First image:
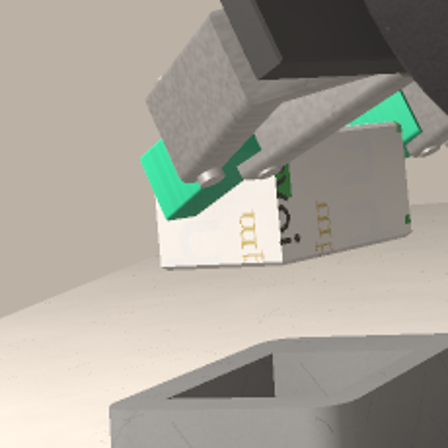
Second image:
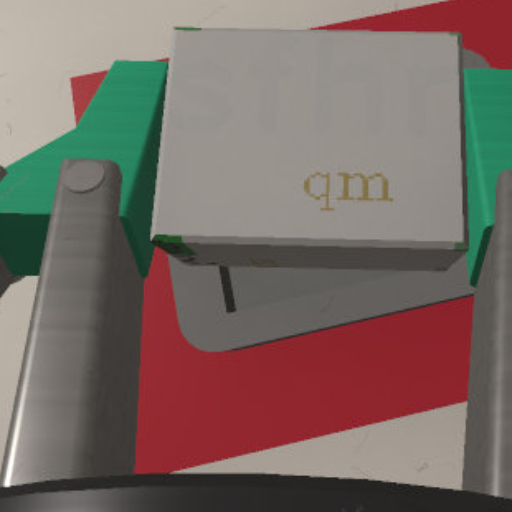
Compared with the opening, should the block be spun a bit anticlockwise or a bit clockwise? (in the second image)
anticlockwise
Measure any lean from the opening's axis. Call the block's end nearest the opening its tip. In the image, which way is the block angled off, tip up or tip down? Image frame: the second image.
Tip down
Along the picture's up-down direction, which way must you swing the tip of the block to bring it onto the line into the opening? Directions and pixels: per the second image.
Upward
